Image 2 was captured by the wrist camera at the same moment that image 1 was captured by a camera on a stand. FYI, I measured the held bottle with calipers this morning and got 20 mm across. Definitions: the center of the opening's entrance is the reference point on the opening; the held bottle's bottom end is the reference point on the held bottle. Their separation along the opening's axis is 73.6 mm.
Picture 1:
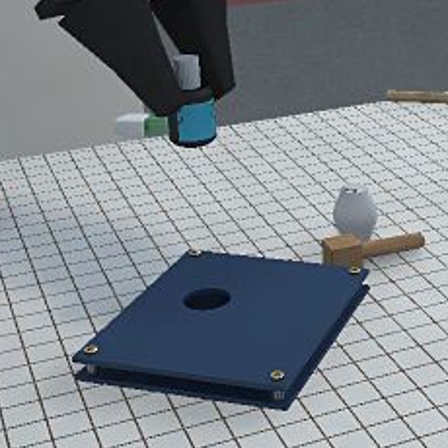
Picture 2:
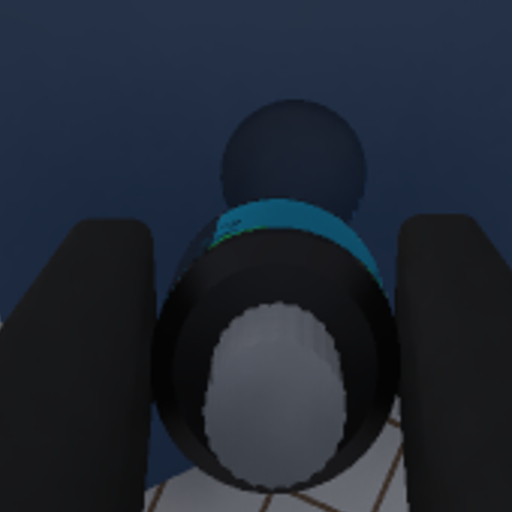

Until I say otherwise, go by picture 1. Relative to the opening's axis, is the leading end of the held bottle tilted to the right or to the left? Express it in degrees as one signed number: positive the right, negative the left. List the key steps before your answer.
Leading end at (193, 141)
30 mm back along its center line: (187, 72)
If it were straight, that would be at (186, 72)
The difference has a component of 0.8 px to the right
At about 2.48 px/mm, that's 0.8 / 2.48 = 0.3 mm
Its rear end leans asin(0.3 / 30) = 1° that way, so its leading end points to the left
=> -1

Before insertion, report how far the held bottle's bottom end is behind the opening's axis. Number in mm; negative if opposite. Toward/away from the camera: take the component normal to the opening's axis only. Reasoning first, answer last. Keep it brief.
Leading end at (193, 141), opening at (207, 299)
Gap along the axis ≈ 73.6 mm
Pushed straight in, it lands at (208, 296)
Its miss has a component of 2.4 px away from the viewer
Scale that way ≈ 1.01 px/mm
Offset = 2.4 / 1.01 = 2.4 mm
=> 2.4

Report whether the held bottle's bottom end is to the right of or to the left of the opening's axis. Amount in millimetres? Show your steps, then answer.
Leading end at (193, 141), opening at (207, 299)
Gap along the axis ≈ 73.6 mm
Pushed straight in, it lands at (208, 296)
Its miss has a component of 1.8 px to the right
Scale that way ≈ 2.28 px/mm
Offset = 1.8 / 2.28 = 0.8 mm
=> 0.8 mm right
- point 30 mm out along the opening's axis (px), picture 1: (201, 237)
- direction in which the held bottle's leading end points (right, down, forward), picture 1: [0.00, 0.91, 0.41]
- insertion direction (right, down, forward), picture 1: [0.01, 0.92, 0.40]
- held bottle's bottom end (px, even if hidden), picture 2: (276, 302)
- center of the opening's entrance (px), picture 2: (293, 173)
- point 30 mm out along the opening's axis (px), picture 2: (295, 208)
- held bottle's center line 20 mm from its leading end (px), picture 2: (275, 355)
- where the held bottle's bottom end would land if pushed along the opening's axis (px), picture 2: (279, 183)

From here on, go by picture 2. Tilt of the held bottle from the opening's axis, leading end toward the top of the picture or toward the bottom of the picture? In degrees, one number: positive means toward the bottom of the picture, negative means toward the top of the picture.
1

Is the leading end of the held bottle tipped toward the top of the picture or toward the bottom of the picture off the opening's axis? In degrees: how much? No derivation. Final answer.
1 degree down
